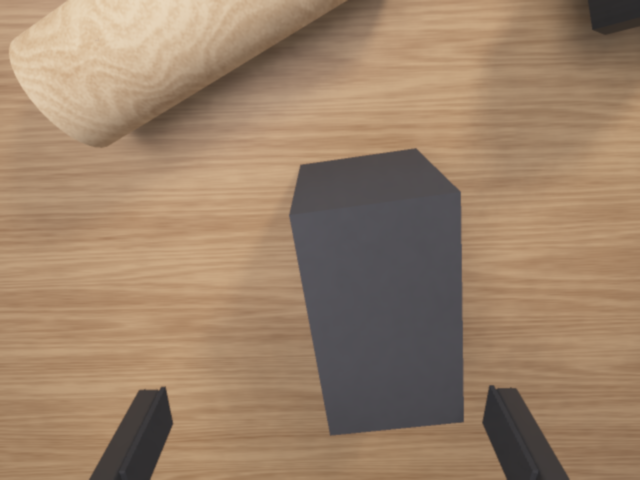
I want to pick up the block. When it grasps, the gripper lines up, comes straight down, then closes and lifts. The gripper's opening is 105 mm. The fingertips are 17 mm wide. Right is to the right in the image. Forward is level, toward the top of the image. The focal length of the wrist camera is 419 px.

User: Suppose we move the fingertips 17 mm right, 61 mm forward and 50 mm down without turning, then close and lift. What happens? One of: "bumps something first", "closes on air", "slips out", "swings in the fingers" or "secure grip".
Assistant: secure grip

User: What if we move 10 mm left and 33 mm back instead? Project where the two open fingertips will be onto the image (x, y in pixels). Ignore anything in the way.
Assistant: (155, 474) and (442, 473)

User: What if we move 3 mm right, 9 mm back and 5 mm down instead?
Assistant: (186, 415) and (485, 414)

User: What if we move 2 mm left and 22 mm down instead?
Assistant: (185, 360) and (459, 359)

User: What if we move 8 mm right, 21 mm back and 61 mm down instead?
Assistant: (234, 344) and (450, 342)
